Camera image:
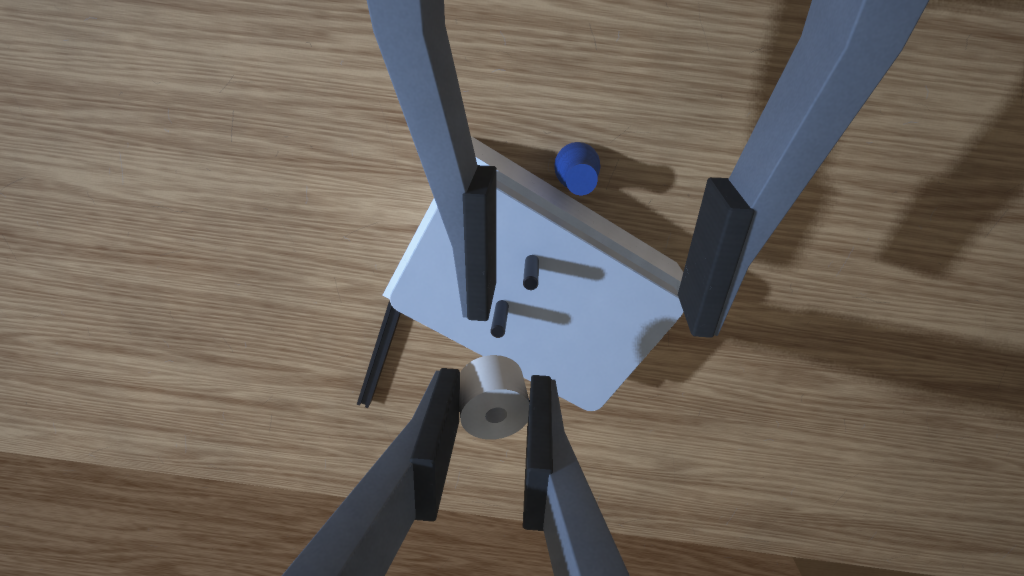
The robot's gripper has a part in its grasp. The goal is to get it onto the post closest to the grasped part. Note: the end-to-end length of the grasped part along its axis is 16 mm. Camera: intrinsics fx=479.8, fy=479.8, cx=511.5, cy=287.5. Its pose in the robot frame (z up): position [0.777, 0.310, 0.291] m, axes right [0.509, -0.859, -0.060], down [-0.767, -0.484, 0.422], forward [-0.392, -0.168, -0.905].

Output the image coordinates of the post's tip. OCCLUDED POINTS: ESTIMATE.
(497,332)
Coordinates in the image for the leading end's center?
(490,379)
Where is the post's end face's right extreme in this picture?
(503,333)
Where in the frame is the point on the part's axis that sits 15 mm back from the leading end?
(495,412)
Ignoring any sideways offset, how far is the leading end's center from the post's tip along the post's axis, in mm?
32.3 mm
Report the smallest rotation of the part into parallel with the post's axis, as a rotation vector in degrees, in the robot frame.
[-15, 1, 0]
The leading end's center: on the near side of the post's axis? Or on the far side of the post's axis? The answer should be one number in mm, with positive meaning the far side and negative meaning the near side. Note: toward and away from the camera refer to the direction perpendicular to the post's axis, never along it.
0.1
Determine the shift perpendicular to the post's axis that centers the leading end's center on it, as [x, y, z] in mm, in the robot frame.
[0.0, 0.3, 0.0]
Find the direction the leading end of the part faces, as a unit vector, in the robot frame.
[0.01, 0.26, -0.97]
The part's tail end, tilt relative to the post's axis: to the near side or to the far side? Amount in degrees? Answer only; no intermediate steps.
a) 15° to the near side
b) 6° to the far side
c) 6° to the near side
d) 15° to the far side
b
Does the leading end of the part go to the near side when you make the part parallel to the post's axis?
no
